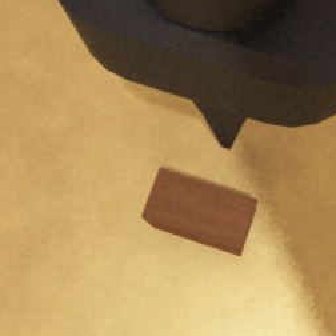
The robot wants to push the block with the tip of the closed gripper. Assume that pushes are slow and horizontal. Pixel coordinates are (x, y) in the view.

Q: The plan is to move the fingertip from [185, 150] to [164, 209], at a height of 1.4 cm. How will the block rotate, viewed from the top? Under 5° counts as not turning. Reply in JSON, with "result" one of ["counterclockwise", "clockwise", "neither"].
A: {"result": "counterclockwise"}
